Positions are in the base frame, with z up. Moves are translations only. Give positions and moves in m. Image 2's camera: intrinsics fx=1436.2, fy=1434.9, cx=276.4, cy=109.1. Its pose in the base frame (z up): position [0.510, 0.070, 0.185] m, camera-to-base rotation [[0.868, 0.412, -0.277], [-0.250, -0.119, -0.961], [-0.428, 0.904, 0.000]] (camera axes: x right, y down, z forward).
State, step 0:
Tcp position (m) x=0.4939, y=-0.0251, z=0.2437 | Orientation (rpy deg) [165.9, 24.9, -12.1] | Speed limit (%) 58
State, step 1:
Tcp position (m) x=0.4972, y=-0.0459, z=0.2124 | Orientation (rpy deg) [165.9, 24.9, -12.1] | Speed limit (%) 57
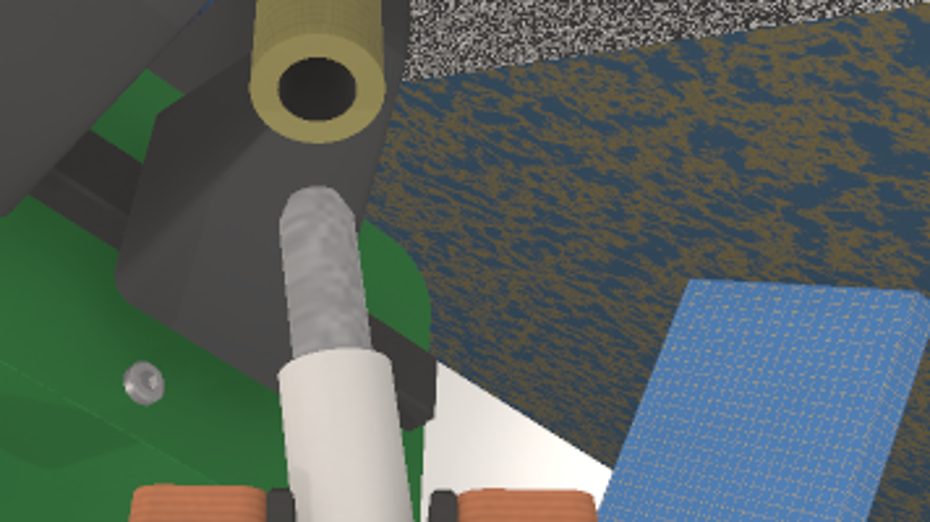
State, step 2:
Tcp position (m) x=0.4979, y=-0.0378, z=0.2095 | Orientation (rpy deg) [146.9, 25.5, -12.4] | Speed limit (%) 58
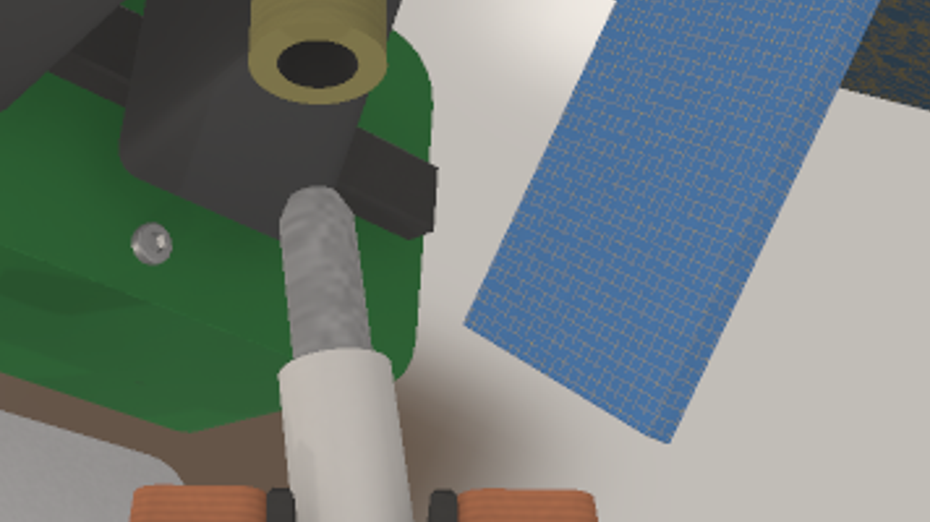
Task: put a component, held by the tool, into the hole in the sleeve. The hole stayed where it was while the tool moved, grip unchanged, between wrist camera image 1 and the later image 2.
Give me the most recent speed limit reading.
58%
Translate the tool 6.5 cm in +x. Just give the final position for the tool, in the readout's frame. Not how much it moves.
x=0.5629, y=-0.0378, z=0.2095
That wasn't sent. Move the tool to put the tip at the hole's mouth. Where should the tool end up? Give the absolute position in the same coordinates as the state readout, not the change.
x=0.4923, y=-0.0412, z=0.1990
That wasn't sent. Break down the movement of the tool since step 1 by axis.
x=0.0007, y=0.0081, z=-0.0029
